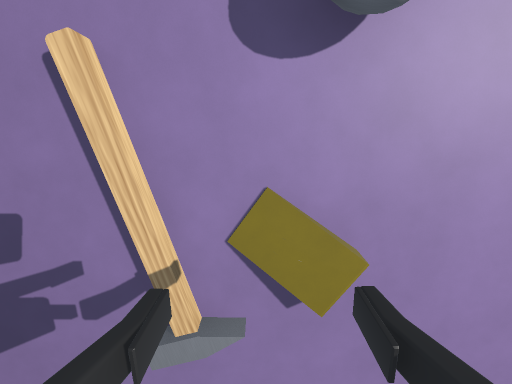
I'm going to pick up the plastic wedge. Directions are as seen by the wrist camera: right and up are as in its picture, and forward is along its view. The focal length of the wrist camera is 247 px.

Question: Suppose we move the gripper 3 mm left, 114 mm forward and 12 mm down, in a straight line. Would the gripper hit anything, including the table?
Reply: Yes
